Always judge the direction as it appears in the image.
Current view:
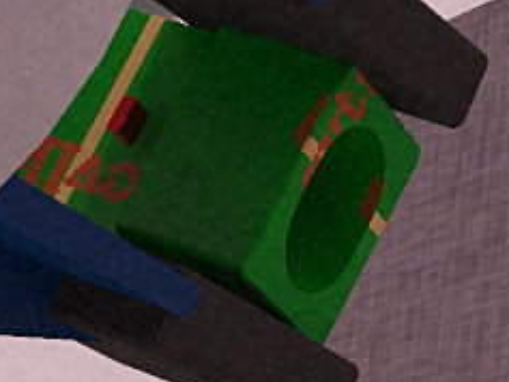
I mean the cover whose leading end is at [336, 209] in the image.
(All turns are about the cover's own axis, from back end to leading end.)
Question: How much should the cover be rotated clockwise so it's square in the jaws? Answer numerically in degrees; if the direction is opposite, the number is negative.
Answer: -8.7
